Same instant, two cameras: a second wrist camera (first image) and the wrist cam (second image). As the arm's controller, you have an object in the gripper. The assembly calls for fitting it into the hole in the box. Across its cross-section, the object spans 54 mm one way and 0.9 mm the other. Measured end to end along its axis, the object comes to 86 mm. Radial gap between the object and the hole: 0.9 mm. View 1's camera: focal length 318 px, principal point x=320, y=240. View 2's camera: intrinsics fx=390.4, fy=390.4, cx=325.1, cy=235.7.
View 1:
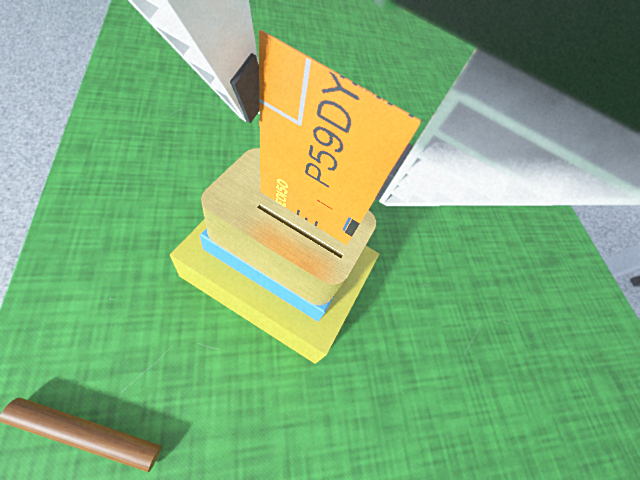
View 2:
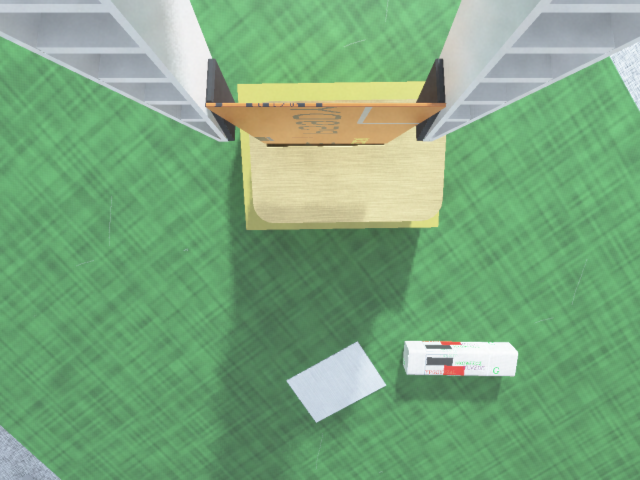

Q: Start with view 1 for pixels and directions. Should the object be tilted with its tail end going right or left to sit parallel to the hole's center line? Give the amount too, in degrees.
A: 1.3° right
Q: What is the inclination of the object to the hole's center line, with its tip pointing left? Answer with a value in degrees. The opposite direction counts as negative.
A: -1.3
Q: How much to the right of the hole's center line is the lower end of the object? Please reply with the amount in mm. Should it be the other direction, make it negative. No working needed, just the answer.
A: -0.1
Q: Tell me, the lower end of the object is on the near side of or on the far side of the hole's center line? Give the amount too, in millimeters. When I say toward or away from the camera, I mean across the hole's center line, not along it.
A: 0.3 mm to the near side
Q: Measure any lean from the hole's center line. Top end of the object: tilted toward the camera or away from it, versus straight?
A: Toward
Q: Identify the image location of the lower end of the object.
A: x=303, y=217
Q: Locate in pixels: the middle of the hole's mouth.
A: x=299, y=230
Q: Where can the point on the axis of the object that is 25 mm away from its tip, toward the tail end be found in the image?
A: x=309, y=191
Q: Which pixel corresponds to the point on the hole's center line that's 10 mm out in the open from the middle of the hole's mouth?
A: x=302, y=221
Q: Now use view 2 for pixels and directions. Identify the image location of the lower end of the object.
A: x=325, y=142
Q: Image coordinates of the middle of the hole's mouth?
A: x=325, y=143
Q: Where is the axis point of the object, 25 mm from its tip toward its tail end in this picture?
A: x=325, y=136
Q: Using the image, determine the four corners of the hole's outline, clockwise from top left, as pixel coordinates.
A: x=266, y=141, x=384, y=139, x=383, y=145, x=266, y=147
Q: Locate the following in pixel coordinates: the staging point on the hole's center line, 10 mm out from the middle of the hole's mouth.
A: x=325, y=143
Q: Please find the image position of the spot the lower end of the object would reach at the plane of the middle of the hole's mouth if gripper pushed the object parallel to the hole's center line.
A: x=325, y=142
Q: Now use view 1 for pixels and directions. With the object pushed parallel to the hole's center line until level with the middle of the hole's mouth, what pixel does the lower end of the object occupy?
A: x=299, y=231
